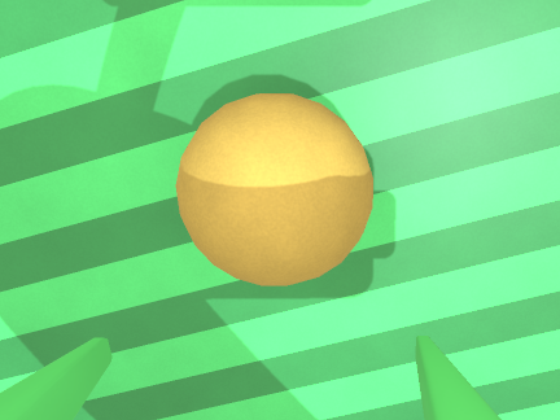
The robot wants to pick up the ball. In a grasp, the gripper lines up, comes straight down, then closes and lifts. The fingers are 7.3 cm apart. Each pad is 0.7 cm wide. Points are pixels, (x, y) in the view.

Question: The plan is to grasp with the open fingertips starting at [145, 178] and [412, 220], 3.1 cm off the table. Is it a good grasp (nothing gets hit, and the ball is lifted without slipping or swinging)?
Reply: Yes.
